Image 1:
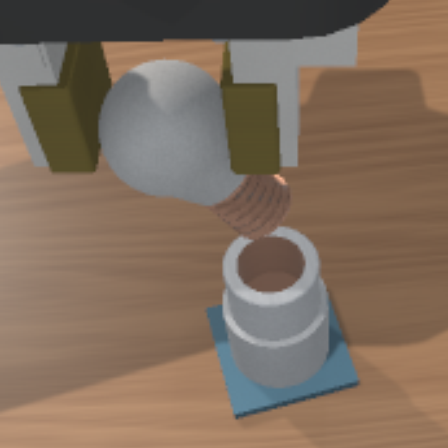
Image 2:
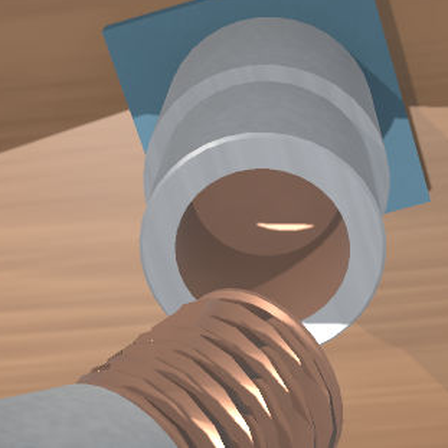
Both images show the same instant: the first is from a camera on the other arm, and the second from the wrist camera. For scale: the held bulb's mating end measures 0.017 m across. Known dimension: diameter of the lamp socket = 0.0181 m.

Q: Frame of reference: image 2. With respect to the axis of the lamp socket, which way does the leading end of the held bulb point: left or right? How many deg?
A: right, 33 degrees
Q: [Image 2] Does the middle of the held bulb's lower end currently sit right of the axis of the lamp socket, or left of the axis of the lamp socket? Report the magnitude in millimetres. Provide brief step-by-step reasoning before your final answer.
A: Leading end at (259, 379), lamp socket at (262, 250)
Gap along the axis ≈ 22.9 mm
Pushed straight in, it lands at (265, 253)
Its miss has a component of 3.3 px right
Scale that way ≈ 9.7 px/mm
Offset = 3.3 / 9.7 = 0.3 mm
So: right, 0.3 mm
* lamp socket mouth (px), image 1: (270, 263)
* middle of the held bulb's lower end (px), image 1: (265, 210)
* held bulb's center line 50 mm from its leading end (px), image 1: (121, 90)
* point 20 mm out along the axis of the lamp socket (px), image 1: (265, 216)
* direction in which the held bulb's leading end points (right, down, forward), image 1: [0.59, 0.52, 0.62]
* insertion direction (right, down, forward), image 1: [0.05, 0.65, 0.76]
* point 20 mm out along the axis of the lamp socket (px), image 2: (256, 356)
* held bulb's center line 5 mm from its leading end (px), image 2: (223, 410)
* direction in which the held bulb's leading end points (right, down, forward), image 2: [0.57, -0.24, 0.79]
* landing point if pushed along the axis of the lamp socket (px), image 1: (271, 264)
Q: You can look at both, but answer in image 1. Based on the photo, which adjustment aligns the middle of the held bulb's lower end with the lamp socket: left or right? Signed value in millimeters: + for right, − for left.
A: -0.3
